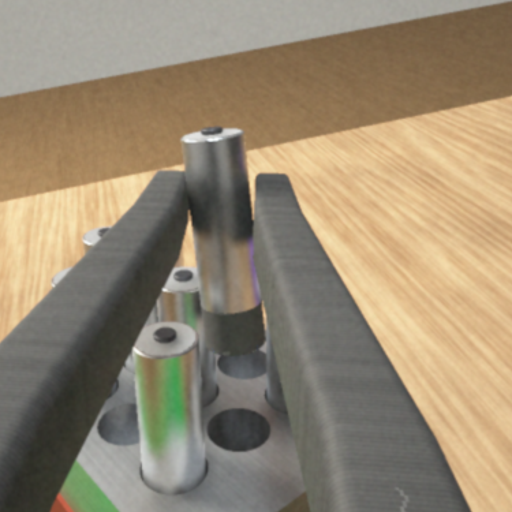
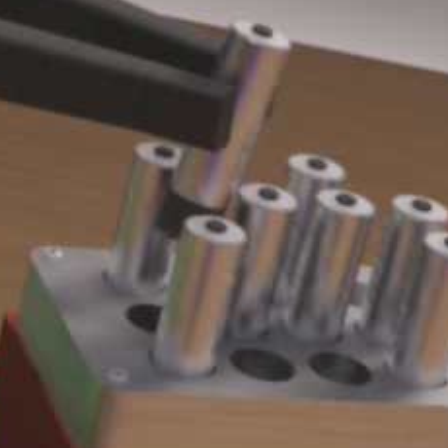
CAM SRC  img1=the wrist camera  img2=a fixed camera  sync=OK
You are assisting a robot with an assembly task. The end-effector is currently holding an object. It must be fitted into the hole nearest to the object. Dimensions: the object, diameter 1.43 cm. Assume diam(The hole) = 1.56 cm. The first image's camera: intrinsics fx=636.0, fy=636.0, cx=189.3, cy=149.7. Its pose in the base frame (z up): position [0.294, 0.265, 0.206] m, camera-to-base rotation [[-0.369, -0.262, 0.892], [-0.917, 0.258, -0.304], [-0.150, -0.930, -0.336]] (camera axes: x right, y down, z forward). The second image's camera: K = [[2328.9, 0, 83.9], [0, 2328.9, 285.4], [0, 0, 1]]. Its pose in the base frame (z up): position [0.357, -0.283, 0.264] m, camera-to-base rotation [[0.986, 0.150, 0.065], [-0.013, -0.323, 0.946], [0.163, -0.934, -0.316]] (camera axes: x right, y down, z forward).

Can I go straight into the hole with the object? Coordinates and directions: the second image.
No. Swing the object's tail end 7.0 degrees left and 2.2 degrees closer to the camera, pivoting on its tip. Shift the object 1 mm left. Then push it straight in.
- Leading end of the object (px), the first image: [235, 342]
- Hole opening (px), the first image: [238, 429]
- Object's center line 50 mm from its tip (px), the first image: [212, 133]
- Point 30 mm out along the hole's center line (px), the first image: [234, 319]
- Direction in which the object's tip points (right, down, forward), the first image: [0.12, 0.98, 0.16]
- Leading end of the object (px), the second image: [184, 233]
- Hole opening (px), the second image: [157, 319]
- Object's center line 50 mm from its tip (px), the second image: [261, 33]
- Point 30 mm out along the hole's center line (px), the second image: [185, 203]
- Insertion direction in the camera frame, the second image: [-0.20, 0.88, 0.43]
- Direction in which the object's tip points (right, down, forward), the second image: [-0.32, 0.86, 0.39]
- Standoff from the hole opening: 23 mm
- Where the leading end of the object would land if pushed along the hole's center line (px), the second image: [162, 321]
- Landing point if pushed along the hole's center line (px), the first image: [238, 425]
